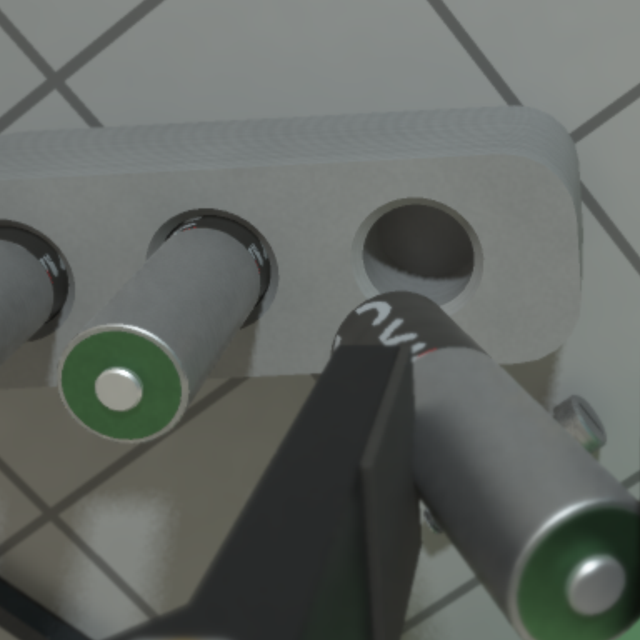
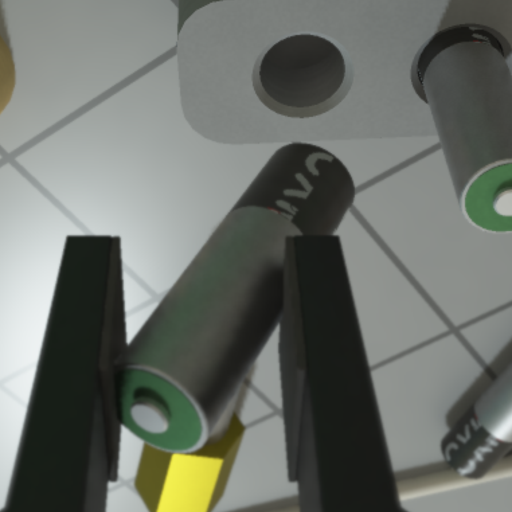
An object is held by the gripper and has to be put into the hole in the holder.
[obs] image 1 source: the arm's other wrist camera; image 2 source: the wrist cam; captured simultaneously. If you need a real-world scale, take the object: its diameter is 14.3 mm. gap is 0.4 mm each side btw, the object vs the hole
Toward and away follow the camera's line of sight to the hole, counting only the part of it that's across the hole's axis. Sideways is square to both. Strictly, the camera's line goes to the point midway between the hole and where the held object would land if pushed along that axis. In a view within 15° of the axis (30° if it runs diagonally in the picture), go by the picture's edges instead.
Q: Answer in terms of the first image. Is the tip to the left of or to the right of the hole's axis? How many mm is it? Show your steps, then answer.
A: Tip at [391, 349], hole at [417, 261]
Gap along the axis ≈ 29.7 mm
Pushed straight in, it lands at [424, 260]
Its miss has a component of 6.2 px right
Scale that way ≈ 7.55 px/mm
Offset = 6.2 / 7.55 = 0.8 mm
So: Right, 0.8 mm
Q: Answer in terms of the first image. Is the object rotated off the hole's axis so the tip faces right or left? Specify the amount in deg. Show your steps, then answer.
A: Tip at [391, 349]
50 mm back along its center line: [591, 580]
If it were straight, that would be at [296, 615]
The difference has a component of 268.9 px right
At about 12.77 px/mm, that's 268.9 / 12.77 = 21.1 mm
Its tail end leans asin(21.1 / 50) = 25° that way, so its tip points left
So: Left, 25 deg
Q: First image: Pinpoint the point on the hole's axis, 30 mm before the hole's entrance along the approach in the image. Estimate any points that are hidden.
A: [383, 352]
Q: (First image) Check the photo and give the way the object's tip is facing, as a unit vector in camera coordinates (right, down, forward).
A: [-0.45, -0.31, 0.84]
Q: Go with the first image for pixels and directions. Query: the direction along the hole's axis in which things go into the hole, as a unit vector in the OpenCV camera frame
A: [0.00, -0.34, 0.94]
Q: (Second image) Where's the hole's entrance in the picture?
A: [302, 75]
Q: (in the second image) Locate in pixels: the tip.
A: [311, 181]
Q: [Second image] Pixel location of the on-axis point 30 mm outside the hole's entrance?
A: [317, 182]
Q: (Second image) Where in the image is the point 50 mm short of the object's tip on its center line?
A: [152, 411]
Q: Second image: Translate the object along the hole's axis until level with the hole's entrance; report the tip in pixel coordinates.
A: [297, 76]
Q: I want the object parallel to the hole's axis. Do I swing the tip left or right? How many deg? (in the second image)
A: Left, 26 deg
